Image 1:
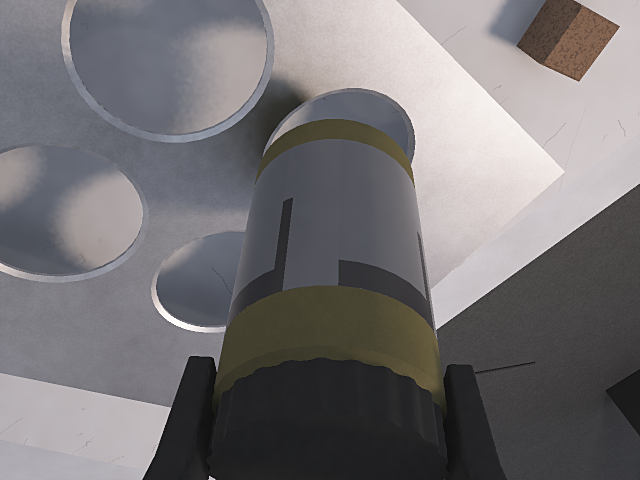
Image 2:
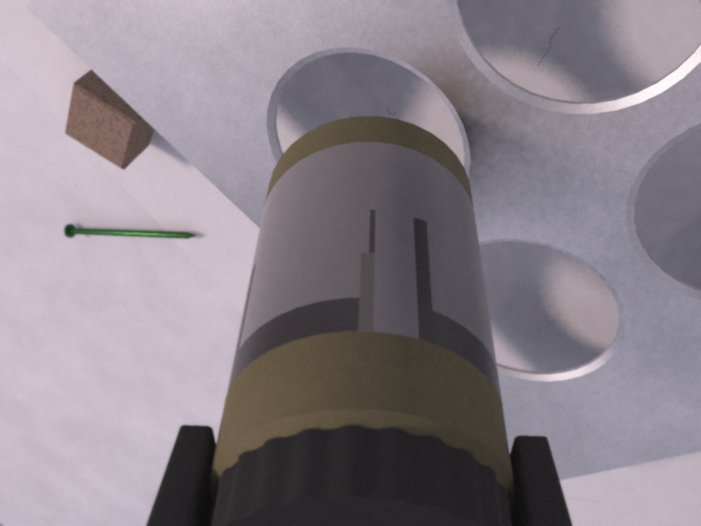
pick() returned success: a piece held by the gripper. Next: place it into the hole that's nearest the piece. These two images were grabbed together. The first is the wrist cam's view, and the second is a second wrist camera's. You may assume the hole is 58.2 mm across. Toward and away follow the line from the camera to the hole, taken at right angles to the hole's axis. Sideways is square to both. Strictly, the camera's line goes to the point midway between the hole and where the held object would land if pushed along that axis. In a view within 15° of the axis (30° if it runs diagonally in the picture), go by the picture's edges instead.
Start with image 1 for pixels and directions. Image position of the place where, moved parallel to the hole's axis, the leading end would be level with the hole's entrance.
(321, 157)
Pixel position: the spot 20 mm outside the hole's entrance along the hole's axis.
(357, 193)
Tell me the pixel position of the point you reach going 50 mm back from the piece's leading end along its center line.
(332, 289)
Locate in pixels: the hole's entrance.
(340, 162)
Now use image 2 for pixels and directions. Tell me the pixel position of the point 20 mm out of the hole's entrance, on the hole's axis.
(339, 188)
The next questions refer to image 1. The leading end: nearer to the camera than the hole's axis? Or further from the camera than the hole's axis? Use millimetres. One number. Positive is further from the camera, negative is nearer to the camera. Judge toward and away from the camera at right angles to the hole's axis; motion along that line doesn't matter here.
-6.6
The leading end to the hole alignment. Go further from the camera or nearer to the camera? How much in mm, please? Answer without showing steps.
Further, 6.6 mm
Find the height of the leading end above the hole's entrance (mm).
17.2 mm
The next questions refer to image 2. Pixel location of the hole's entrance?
(364, 149)
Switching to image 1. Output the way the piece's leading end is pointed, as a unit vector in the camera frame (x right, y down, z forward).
[0.03, -0.68, 0.73]
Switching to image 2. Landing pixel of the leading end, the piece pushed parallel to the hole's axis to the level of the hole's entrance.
(388, 166)
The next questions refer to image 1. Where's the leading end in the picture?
(335, 183)
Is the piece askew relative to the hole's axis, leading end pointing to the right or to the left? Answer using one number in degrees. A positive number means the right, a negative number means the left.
17
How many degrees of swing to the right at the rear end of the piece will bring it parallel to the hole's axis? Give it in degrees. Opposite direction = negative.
17
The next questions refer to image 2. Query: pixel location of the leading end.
(369, 200)
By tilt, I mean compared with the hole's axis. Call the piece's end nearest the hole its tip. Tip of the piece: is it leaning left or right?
Left.
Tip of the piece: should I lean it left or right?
Right.
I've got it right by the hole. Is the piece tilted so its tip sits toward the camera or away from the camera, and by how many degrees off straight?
Tip away from the camera, 8°
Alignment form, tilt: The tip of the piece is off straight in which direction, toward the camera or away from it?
The tip is off straight by 8° away from the camera.
